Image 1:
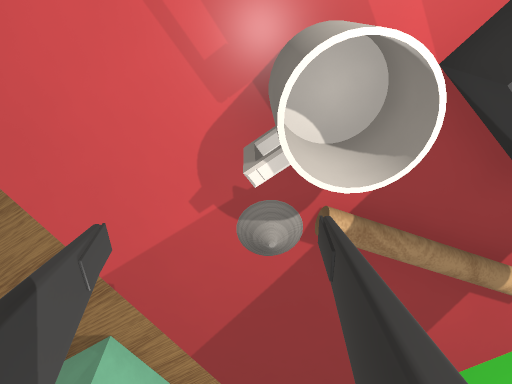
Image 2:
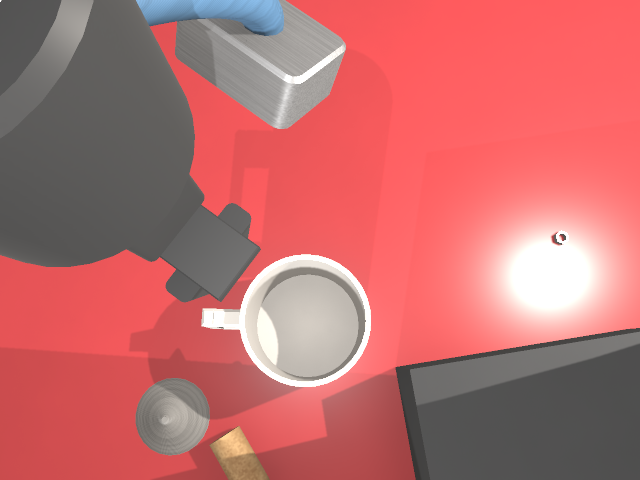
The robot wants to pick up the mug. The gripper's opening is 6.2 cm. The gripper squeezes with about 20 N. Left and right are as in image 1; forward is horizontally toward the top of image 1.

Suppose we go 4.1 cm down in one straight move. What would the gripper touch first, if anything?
Nothing
